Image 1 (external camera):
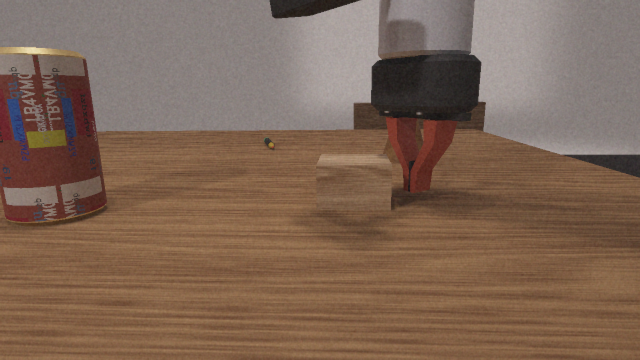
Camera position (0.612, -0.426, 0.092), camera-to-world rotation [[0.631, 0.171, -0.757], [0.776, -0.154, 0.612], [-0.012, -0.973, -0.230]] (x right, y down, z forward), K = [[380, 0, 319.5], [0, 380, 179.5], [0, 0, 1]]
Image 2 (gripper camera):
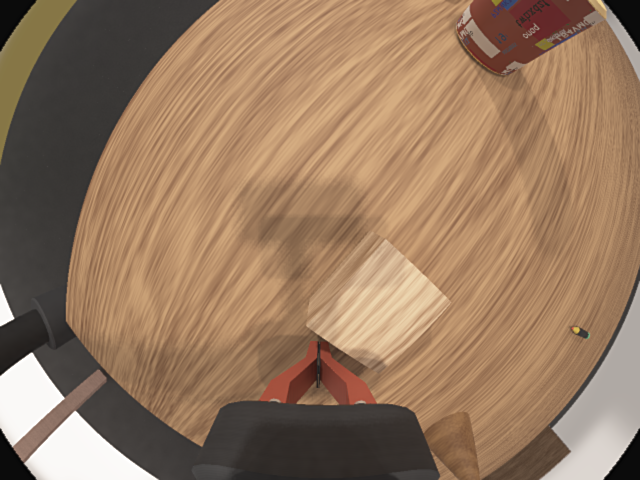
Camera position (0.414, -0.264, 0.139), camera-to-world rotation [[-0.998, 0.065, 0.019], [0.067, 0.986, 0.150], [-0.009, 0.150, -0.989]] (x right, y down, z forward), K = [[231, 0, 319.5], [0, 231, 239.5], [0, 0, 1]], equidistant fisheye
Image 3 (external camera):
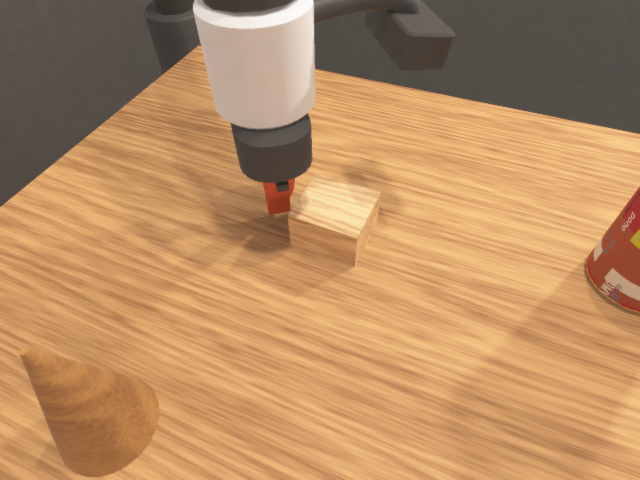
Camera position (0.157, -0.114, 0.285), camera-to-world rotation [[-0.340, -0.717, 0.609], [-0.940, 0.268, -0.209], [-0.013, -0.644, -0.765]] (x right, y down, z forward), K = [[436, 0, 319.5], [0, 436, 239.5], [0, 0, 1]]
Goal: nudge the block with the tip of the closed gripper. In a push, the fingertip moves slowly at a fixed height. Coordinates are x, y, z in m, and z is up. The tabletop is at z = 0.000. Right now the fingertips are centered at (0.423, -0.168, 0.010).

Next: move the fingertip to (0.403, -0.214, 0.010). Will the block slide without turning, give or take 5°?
No
